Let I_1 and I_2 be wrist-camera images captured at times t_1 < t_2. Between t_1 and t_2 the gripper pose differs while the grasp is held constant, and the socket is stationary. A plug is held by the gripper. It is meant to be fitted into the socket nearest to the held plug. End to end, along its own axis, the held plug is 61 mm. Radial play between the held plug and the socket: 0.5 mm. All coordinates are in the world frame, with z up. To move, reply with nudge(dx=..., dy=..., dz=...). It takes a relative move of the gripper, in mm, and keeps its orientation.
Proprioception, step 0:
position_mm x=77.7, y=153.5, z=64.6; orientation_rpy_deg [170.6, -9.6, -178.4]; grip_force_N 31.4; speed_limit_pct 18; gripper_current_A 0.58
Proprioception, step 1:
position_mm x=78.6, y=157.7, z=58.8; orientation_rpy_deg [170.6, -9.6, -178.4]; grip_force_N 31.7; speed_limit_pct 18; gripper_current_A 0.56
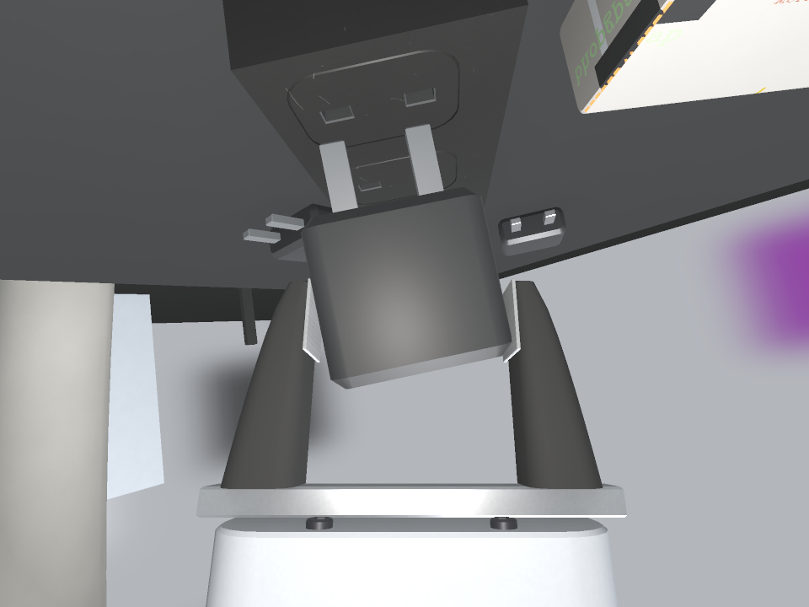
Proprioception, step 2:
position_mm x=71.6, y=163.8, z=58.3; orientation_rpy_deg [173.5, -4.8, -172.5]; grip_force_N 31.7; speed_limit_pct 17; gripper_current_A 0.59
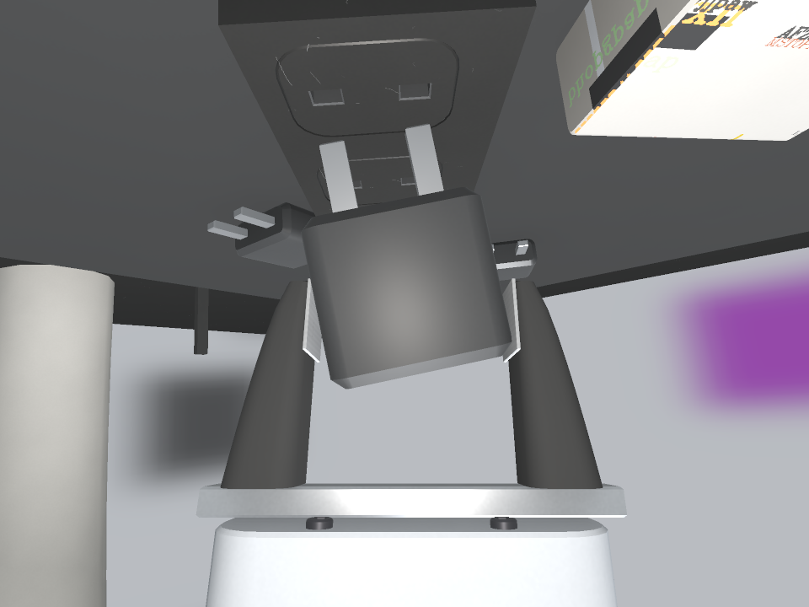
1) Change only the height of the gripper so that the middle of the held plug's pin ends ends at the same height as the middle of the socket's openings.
nudge(dx=0.0, dy=0.0, dz=-8.5)
